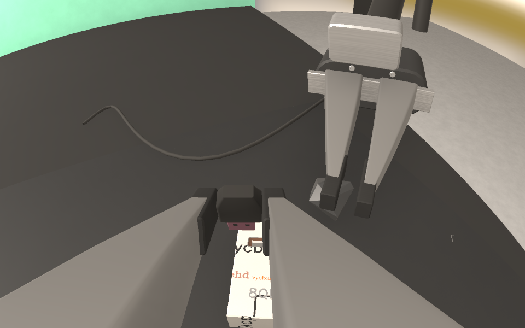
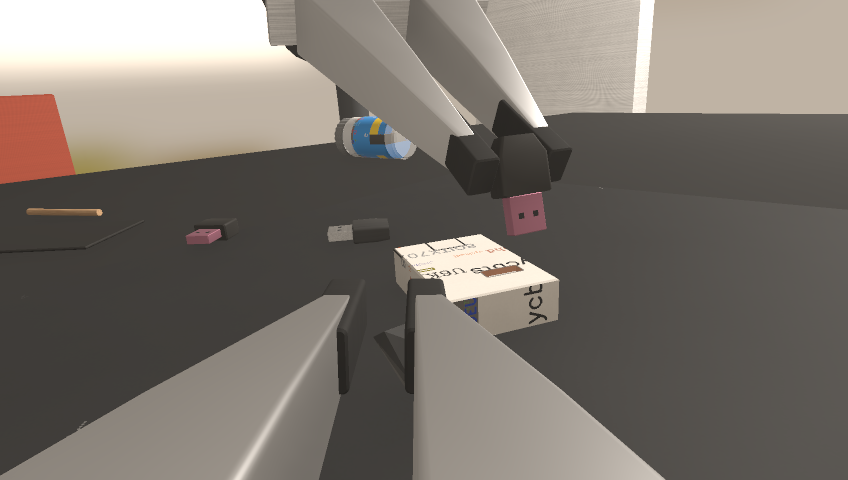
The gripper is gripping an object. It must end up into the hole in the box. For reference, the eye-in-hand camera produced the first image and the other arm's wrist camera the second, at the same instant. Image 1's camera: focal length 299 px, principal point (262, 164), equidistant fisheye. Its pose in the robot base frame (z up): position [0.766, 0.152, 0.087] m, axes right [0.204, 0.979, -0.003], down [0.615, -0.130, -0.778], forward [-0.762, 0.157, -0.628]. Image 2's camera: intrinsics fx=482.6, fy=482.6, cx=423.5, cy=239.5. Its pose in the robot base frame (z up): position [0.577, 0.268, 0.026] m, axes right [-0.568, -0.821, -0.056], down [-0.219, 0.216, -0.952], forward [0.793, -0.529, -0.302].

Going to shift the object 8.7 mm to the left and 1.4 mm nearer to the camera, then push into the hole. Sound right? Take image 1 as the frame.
No. That move goes the wrong way. Swing the object's top 14° further from the camera, pivoting on its tip. Roll it 4° clockwise, as seen from its top. Move the object 8.7 mm to the right and 1.4 mm nearer to the camera. Then slide it straight in.
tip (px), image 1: (242, 226)
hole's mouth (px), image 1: (261, 242)
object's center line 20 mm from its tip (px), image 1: (239, 204)
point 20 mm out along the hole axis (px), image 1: (261, 215)
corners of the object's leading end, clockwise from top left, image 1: (229, 221), (255, 221), (255, 230), (228, 230)
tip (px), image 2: (527, 232)
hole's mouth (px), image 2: (501, 271)
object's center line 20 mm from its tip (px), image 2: (518, 169)
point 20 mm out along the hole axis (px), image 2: (501, 209)
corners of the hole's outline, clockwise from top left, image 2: (480, 271), (515, 265), (523, 270), (487, 277)
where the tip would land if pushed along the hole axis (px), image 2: (526, 266)
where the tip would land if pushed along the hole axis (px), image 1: (243, 240)
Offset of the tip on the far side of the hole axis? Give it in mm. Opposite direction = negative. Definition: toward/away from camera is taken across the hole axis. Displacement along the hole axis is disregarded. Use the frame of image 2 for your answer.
+4.0
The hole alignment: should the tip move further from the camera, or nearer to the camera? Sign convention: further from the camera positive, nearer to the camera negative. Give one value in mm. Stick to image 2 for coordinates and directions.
-4.0
